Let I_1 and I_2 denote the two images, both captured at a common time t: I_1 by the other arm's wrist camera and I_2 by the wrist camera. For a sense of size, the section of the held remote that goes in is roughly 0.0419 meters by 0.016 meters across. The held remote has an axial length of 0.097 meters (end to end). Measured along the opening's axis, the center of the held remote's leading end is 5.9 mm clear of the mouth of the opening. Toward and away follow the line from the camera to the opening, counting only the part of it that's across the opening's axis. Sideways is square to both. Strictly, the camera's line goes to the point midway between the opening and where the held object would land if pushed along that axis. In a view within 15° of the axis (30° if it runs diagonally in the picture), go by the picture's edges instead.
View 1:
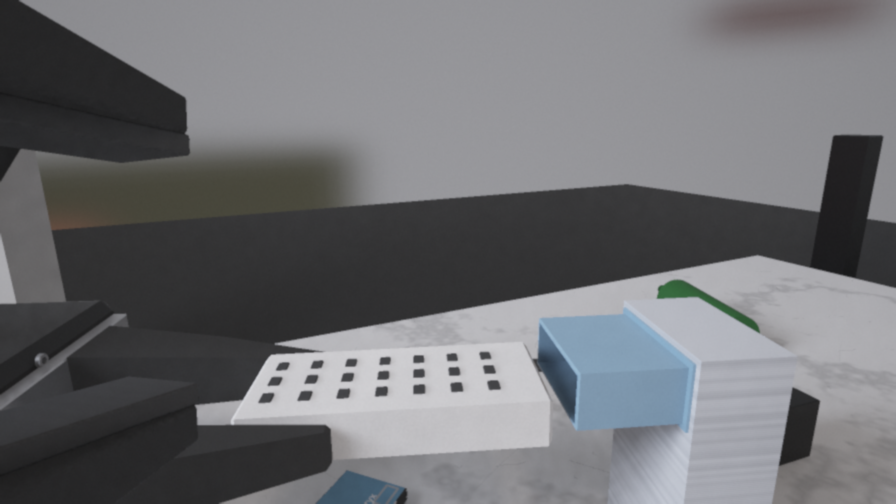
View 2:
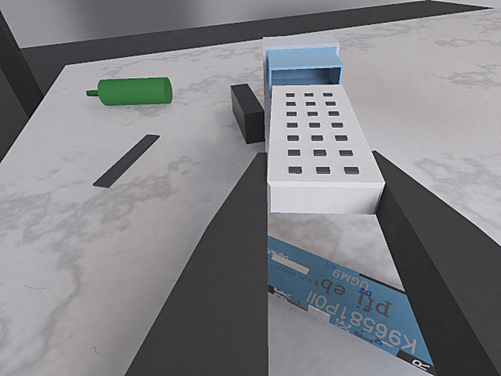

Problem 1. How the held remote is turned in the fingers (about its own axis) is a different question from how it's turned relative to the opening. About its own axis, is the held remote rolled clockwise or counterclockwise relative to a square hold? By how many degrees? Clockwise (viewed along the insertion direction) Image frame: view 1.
0 degrees
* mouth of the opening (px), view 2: (305, 82)
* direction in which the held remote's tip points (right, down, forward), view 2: [0.08, -0.64, 0.77]
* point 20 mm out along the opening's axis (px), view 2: (308, 94)

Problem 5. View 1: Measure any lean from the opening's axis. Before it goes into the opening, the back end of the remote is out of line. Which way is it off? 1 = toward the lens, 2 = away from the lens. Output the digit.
2

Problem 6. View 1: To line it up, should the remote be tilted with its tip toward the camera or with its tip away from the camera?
Tilt it 2° with its tip away from the camera.

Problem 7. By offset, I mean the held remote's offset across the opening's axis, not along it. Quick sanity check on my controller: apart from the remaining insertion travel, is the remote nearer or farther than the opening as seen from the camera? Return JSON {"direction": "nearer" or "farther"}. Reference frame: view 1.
{"direction": "farther"}
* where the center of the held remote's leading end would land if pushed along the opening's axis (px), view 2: (304, 93)
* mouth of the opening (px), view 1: (555, 368)
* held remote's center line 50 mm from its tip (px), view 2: (312, 137)
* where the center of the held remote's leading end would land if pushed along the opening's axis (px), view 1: (554, 387)
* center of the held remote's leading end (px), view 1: (538, 388)

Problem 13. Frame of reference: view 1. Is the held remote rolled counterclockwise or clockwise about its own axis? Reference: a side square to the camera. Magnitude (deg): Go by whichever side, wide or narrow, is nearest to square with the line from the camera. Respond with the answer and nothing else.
clockwise, 31 degrees

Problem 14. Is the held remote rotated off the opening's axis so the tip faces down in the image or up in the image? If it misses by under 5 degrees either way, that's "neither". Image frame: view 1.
neither
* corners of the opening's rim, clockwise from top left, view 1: (539, 322), (577, 375), (574, 424), (537, 362)
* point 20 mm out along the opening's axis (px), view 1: (498, 371)
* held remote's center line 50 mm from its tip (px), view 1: (393, 396)

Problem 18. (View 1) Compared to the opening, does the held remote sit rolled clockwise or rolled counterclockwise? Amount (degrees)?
clockwise, 1 degree
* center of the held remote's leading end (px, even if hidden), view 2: (305, 97)

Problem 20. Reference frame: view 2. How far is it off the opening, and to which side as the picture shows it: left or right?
2.0 mm to the left

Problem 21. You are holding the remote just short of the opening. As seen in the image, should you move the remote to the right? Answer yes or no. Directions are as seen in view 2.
Yes
